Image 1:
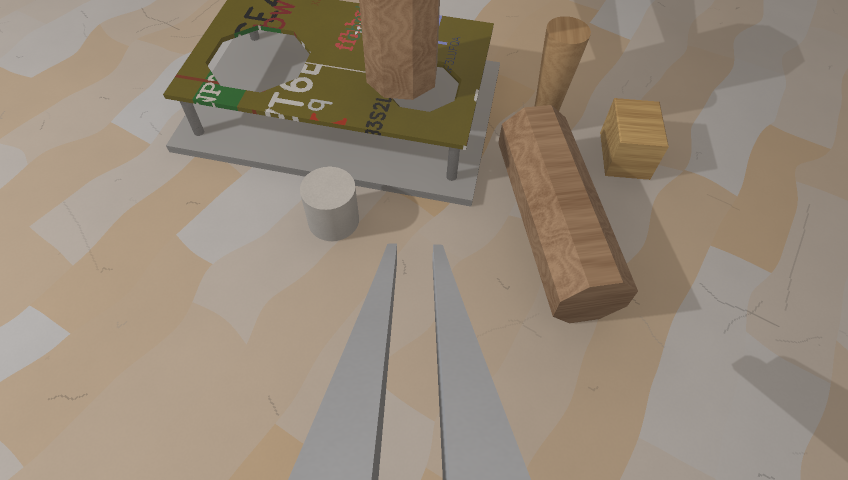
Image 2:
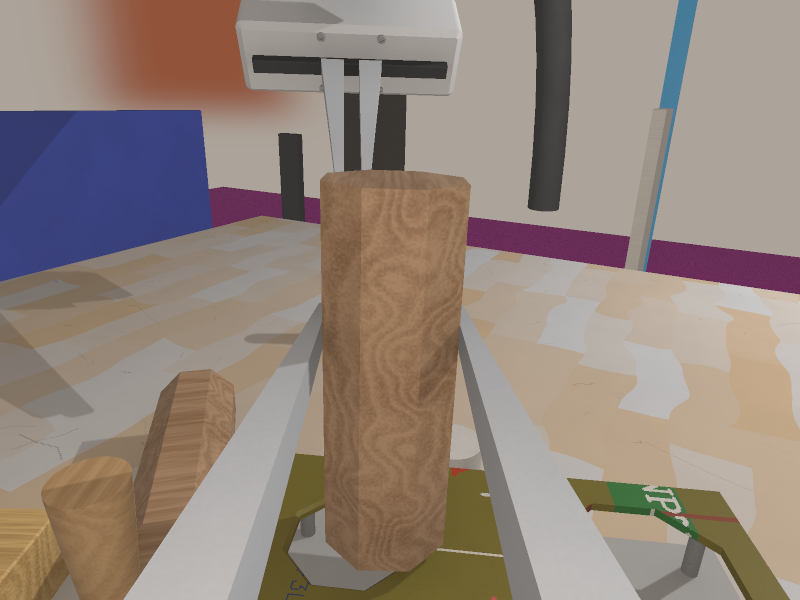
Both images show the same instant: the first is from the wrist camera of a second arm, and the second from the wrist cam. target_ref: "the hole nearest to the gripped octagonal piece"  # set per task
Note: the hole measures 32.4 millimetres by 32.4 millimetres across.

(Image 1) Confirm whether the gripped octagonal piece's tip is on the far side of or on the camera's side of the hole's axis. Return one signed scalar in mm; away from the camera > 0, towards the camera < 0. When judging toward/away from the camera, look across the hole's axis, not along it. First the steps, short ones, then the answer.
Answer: Image 1: tip at [402, 75], hole at [422, 83]
Image 2: tip at [384, 525], hole at [350, 535]
Let g be the gap along the axis, d the offset away from image 1's camera, and s the offset to the right in image 1
s ≈ -9.3 mm
In image 1 it looks 3.5 mm out along the axis: 0.76 g + 0.66 d + 0.02 s = 3.5
In image 2 it looks 2.2 mm out along the axis: 0.72 g - 0.69 d - 0.01 s = 2.2
Solving: g = 3.9 mm, d = 1.1 mm
Final answer: 1.1

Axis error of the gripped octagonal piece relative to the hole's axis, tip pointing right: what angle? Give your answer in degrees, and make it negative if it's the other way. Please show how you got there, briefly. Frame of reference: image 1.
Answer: Tip at [402, 75]
30 mm back along its center line: [400, 17]
If it were straight, that would be at [401, 16]
The difference has a component of 0.7 px left
At about 2.43 px/mm, that's 0.7 / 2.43 = 0.3 mm
Its upper end leans asin(0.3 / 30) = 1° that way, so its tip points right
Final answer: 1
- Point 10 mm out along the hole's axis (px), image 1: [422, 66]
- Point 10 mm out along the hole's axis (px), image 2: [350, 506]
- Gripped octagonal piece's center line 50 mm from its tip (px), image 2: [389, 360]
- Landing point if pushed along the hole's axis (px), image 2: [384, 536]
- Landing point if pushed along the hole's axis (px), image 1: [402, 81]
